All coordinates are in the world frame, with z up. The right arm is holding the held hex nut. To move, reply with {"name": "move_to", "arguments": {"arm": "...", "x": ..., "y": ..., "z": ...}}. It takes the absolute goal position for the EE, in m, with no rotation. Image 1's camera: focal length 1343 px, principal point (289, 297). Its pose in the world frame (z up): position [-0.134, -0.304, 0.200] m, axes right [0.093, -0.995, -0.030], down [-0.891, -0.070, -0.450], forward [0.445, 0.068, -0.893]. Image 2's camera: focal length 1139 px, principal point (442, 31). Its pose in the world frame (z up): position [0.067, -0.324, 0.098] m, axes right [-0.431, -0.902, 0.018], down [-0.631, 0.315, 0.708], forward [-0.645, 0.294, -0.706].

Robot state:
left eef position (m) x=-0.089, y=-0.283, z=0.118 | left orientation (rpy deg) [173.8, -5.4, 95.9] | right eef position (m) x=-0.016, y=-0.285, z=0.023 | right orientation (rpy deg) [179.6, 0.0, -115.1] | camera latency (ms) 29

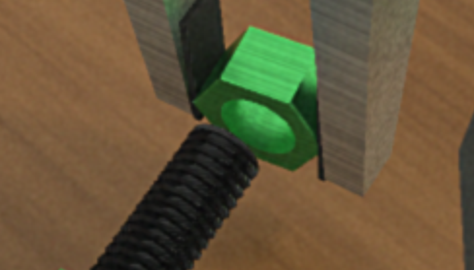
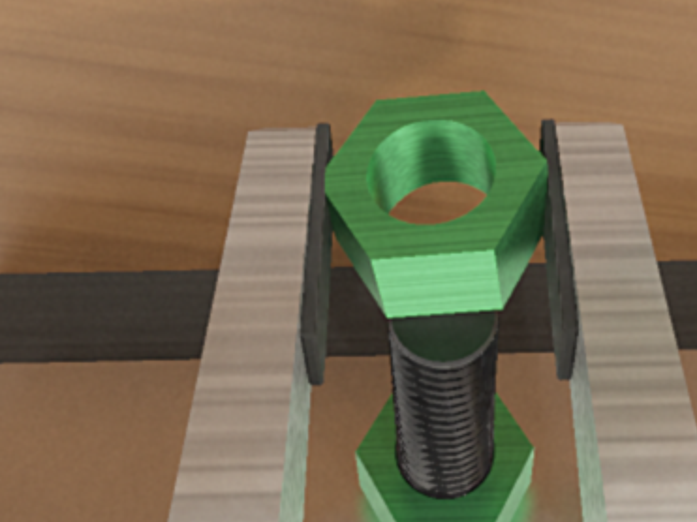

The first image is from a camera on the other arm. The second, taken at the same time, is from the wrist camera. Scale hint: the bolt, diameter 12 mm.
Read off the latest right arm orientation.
[179.6, 0.0, -115.1]

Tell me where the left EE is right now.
x=-0.089, y=-0.283, z=0.118

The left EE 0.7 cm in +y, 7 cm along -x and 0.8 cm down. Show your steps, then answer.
Now at x=-0.089, y=-0.283, z=0.118
Move by x=-0.070, y=0.007, z=-0.008
x: -0.089 - 0.070 = -0.159
y: -0.283 + 0.007 = -0.276
z: 0.118 - 0.008 = 0.110
=> {"name": "move_to", "arguments": {"arm": "left", "x": -0.159, "y": -0.276, "z": 0.110}}

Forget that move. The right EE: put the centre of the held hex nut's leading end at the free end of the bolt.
{"name": "move_to", "arguments": {"arm": "right", "x": -0.023, "y": -0.281, "z": 0.028}}
